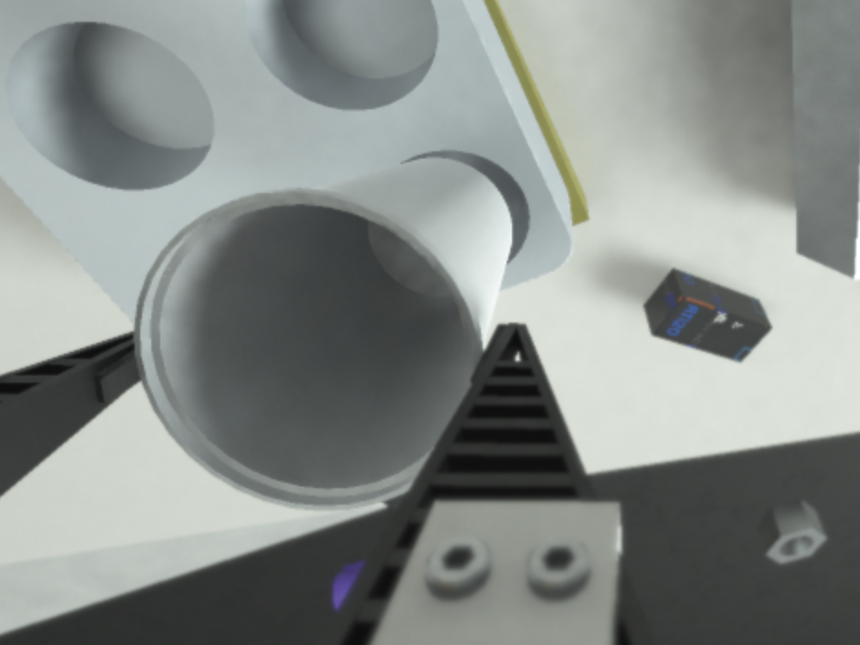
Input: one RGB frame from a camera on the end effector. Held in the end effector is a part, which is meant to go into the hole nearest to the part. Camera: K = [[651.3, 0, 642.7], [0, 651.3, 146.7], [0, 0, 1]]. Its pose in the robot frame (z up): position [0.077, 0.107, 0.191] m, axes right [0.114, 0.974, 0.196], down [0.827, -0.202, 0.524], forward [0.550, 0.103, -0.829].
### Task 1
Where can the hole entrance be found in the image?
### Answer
(451, 220)
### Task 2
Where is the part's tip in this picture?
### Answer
(438, 229)
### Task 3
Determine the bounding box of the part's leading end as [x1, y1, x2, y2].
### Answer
[365, 157, 512, 298]
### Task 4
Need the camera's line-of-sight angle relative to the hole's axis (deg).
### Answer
31 degrees
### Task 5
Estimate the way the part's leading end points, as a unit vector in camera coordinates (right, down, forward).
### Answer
[0.01, -0.19, 0.98]
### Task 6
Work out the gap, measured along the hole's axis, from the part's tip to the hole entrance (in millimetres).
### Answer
19 mm
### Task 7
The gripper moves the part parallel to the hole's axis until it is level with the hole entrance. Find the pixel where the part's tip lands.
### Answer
(447, 193)
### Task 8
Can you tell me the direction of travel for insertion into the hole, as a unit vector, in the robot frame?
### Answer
[0.13, 0.02, -0.99]
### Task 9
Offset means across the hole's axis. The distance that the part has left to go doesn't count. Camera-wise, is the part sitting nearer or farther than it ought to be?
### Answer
nearer
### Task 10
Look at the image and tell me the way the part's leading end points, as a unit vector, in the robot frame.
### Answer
[0.38, 0.15, -0.91]
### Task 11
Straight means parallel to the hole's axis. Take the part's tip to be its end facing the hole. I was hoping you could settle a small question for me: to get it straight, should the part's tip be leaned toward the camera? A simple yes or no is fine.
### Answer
Yes
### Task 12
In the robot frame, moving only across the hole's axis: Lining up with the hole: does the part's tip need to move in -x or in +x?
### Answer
+x
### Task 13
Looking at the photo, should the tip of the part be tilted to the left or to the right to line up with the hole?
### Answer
To the left.
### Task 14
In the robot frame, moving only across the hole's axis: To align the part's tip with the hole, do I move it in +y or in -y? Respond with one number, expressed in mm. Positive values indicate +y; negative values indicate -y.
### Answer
-1
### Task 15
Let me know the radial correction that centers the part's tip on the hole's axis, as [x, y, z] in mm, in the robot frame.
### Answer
[8.5, -1.1, 1.1]
